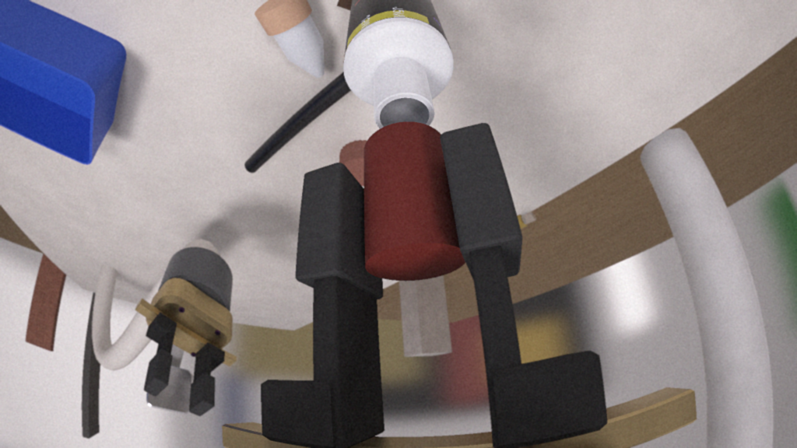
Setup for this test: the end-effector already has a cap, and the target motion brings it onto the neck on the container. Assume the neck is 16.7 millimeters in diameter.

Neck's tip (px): [404, 116]
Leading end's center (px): [405, 150]
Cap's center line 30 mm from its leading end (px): [416, 263]
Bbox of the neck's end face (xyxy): [374, 93, 434, 137]
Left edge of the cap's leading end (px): [364, 155]
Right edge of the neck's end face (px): [434, 113]
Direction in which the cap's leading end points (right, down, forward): [-0.07, -0.88, 0.47]
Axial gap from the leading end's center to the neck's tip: 12 mm
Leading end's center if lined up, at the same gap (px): [408, 149]
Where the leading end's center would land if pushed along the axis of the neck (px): [401, 118]
